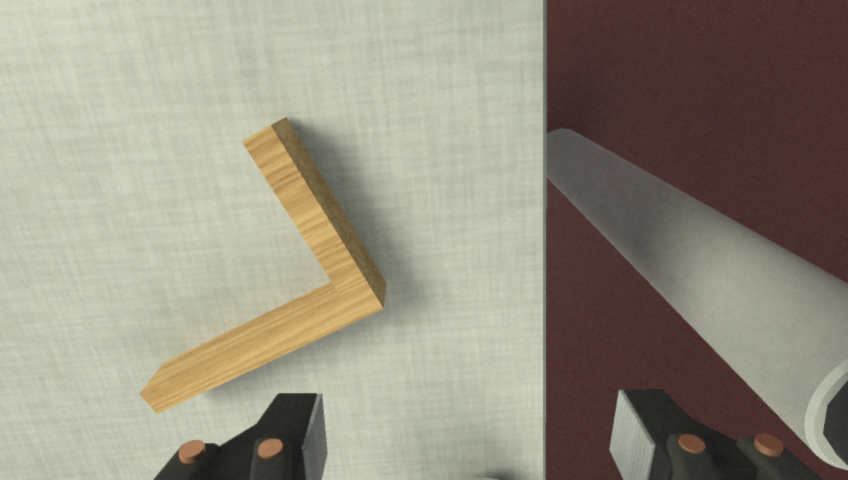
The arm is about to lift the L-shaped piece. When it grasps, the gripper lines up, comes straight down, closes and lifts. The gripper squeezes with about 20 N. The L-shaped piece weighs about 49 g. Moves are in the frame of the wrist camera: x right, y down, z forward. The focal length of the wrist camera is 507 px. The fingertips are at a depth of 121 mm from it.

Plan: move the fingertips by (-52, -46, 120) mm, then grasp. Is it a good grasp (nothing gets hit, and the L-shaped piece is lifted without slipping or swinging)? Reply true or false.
true
